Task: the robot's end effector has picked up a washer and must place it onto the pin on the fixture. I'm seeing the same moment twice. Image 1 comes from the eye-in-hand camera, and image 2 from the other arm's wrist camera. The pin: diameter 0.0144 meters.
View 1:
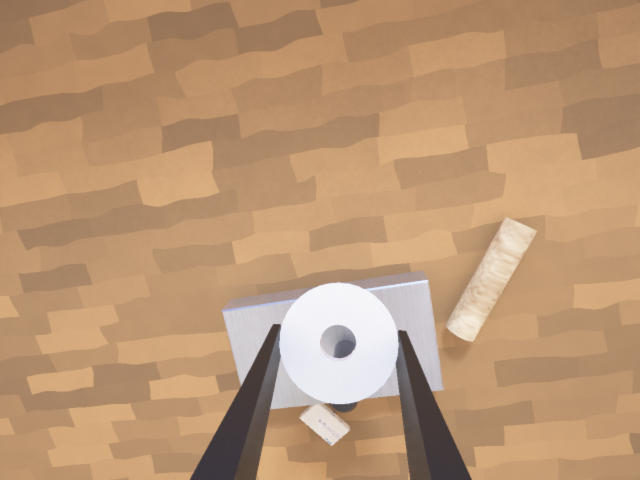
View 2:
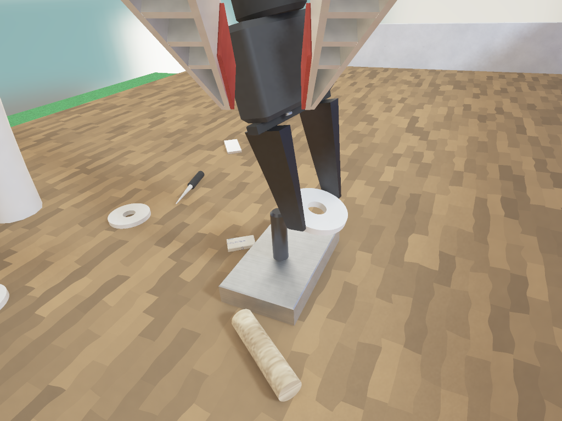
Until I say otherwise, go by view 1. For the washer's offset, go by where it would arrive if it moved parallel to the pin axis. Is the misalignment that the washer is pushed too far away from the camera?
No
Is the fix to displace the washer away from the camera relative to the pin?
Yes
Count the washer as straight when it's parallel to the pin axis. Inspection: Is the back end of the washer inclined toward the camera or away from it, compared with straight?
The back end is inclined 16° toward the camera.
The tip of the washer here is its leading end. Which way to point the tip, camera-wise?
Toward the camera.
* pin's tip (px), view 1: (342, 402)
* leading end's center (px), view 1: (338, 340)
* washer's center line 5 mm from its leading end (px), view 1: (338, 342)
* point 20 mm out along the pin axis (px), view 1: (340, 431)
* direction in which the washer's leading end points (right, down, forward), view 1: [0.09, 0.06, 0.99]
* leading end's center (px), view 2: (315, 213)
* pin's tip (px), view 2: (278, 211)
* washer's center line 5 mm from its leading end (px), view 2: (316, 208)
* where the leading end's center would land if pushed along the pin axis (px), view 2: (315, 222)
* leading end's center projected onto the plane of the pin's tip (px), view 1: (339, 331)
